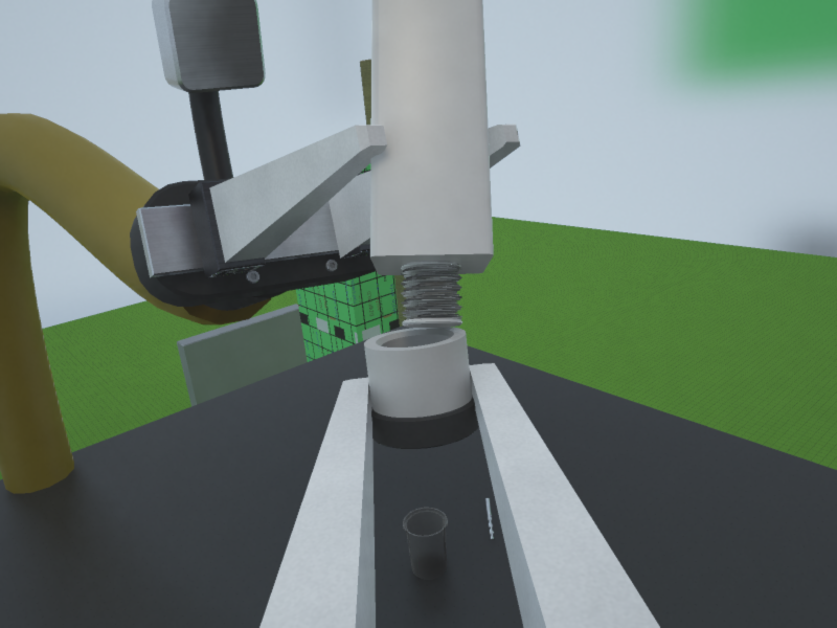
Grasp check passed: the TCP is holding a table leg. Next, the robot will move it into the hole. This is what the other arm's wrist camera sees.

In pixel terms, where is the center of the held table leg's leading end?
(432, 325)
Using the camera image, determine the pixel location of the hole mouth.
(414, 337)
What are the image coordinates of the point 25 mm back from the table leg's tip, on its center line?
(430, 229)
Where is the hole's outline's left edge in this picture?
(380, 341)
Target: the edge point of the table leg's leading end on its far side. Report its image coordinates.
(431, 327)
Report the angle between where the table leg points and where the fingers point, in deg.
91
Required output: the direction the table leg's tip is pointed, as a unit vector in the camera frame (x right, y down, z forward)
[0.01, 1.00, -0.09]
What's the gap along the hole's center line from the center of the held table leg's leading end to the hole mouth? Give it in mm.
2 mm
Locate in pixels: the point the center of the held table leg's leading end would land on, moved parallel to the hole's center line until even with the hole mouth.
(433, 333)
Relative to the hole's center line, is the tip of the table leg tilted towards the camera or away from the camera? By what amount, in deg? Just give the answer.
16 deg towards
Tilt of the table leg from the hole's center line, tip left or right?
Left
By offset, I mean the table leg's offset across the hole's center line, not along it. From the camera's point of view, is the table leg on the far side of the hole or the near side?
The far side
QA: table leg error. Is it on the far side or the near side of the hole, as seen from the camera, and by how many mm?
Far side, 2 mm
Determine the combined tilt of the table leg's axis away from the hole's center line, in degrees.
16
